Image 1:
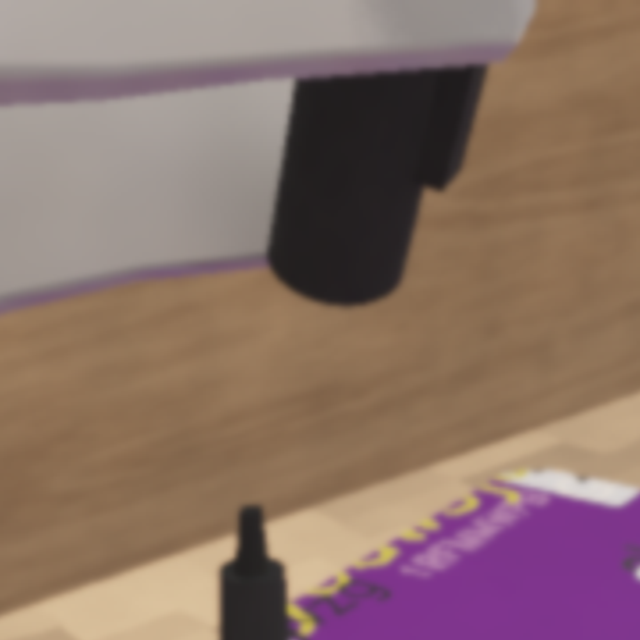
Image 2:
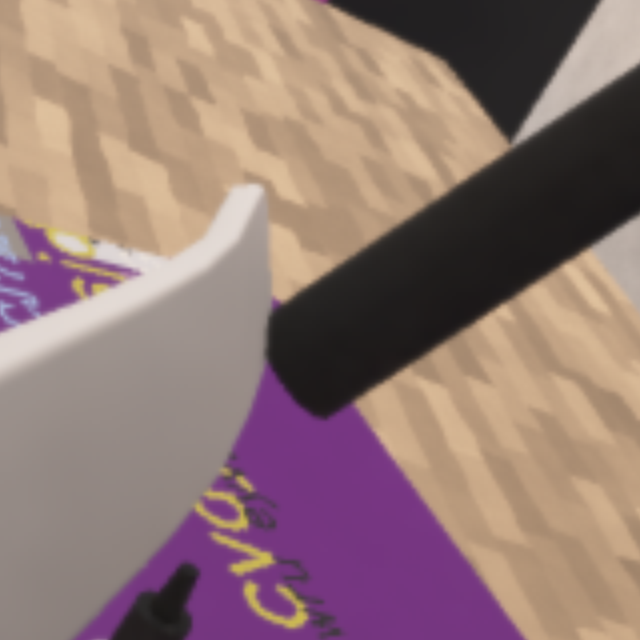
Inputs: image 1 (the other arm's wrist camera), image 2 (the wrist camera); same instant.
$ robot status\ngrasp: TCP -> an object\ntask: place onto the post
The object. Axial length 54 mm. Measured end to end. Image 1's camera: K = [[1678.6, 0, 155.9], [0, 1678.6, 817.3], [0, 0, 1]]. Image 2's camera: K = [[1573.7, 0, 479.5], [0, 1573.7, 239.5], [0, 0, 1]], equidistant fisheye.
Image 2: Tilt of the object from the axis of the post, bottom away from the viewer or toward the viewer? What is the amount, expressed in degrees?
toward, 4°
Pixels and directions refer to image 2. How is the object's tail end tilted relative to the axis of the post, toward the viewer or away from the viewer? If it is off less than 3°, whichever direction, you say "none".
away
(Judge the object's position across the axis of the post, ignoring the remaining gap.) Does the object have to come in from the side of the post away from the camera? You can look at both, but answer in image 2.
Yes
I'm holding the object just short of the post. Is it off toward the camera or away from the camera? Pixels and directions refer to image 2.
It's off away from the camera.
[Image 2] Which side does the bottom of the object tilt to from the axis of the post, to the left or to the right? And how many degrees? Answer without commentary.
left, 24°
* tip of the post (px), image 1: (251, 508)
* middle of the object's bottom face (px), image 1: (335, 263)
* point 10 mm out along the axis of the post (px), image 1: (248, 398)
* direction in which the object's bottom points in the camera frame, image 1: [-0.08, 0.56, 0.82]
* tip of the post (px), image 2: (190, 569)
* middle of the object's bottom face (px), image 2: (292, 369)
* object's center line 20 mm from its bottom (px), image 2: (465, 255)
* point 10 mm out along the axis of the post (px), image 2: (237, 491)
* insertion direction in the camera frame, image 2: [-0.51, 0.81, 0.27]
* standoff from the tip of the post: 20 mm
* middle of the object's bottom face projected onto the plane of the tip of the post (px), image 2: (198, 527)
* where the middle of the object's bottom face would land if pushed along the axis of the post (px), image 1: (333, 493)
